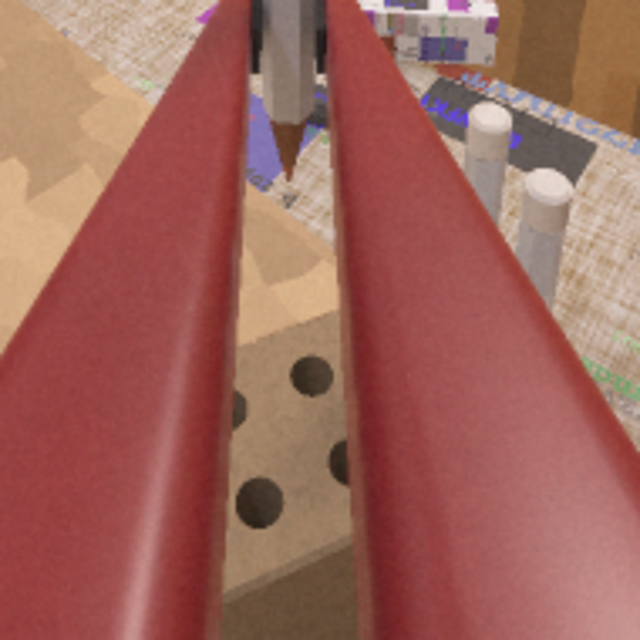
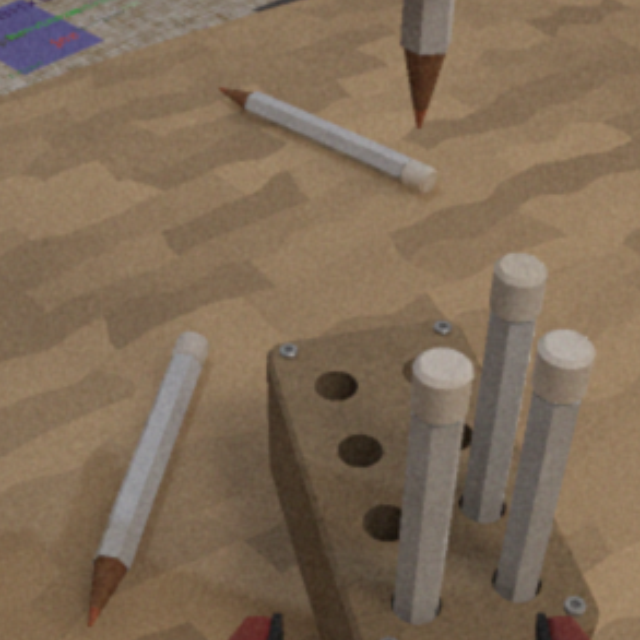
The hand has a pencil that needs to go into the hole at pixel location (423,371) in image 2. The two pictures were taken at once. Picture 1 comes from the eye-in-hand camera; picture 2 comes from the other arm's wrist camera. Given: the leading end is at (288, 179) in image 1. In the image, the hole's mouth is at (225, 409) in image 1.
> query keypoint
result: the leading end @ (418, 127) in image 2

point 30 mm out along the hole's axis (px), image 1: (222, 319)
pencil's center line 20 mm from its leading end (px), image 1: (288, 97)
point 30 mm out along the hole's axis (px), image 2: (433, 272)
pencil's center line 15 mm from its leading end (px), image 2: (424, 57)
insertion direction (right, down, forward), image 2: [-0.06, 0.70, 0.71]
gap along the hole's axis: 75.3 mm
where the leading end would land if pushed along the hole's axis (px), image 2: (396, 411)
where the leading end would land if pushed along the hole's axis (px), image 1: (288, 431)
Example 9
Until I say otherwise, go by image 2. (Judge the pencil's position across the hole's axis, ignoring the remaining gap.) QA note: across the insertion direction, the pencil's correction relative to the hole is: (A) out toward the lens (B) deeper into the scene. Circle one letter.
B
